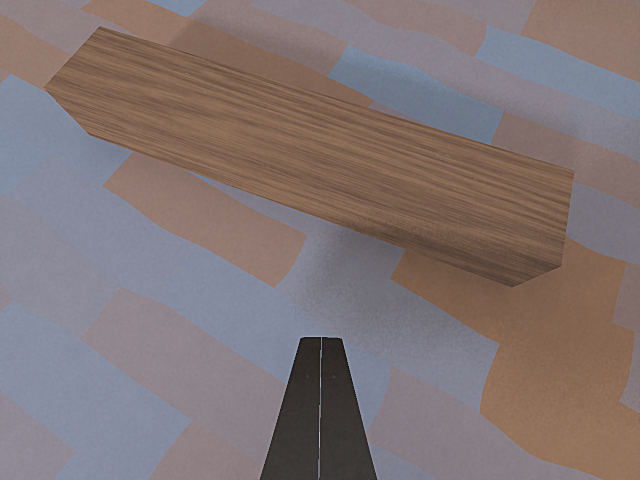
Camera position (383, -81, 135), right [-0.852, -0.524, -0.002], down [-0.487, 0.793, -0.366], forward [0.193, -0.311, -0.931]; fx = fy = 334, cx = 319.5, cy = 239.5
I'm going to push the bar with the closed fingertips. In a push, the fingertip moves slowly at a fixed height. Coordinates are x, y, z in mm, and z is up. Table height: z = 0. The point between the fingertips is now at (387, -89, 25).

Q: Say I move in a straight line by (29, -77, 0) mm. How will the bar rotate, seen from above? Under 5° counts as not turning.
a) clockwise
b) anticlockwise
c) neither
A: b

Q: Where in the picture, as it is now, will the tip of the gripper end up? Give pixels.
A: (358, 134)

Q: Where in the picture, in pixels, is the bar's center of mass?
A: (295, 150)
